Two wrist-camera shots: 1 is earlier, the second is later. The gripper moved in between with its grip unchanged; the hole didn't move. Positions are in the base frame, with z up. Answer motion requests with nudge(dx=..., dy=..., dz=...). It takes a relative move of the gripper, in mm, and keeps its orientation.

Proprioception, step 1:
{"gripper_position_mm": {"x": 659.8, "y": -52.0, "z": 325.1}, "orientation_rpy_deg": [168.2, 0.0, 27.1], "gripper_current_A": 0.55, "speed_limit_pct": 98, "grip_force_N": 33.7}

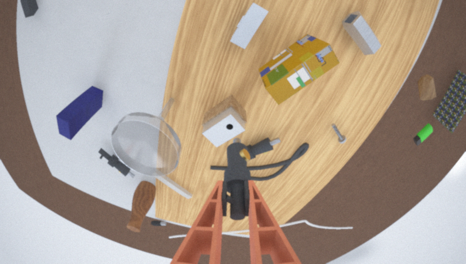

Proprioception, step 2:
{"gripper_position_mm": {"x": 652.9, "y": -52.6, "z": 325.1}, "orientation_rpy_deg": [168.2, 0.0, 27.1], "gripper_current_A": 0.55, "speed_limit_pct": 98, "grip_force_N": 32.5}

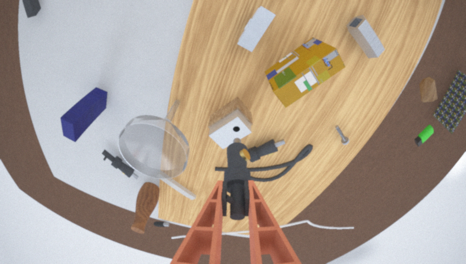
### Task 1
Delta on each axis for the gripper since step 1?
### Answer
{"x": -6.9, "y": -0.6, "z": 0.0}
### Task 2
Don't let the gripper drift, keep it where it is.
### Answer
nudge(dx=0.0, dy=0.0, dz=0.0)
